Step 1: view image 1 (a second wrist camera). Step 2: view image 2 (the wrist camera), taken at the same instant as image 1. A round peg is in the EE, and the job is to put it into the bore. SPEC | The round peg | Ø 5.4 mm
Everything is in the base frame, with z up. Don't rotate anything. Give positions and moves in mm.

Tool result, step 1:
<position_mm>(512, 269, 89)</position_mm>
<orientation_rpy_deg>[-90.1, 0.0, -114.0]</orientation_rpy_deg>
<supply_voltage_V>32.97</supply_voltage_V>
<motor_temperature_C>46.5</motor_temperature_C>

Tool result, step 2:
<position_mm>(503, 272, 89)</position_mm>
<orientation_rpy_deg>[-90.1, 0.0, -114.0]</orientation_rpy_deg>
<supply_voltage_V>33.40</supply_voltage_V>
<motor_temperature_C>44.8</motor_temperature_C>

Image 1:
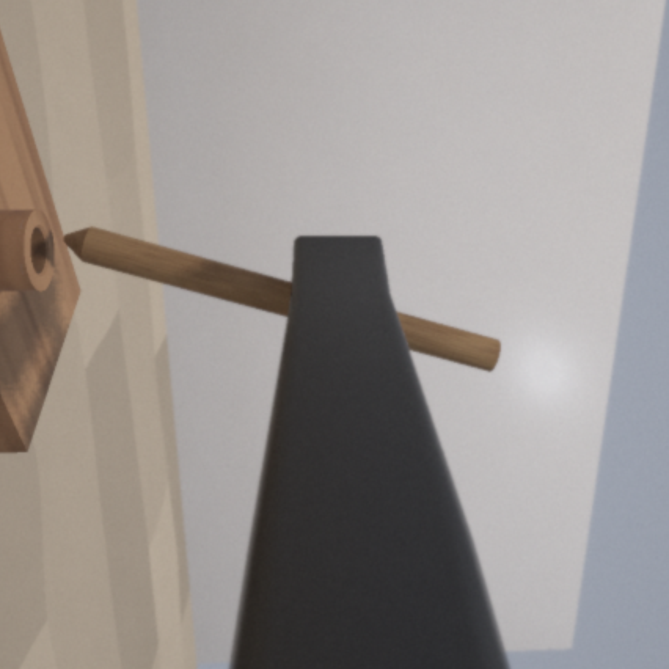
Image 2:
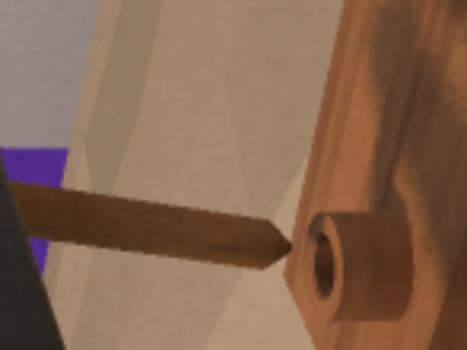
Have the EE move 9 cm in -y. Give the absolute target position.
(503, 182, 89)

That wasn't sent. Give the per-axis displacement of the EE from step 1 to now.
(-9, 3, 0)
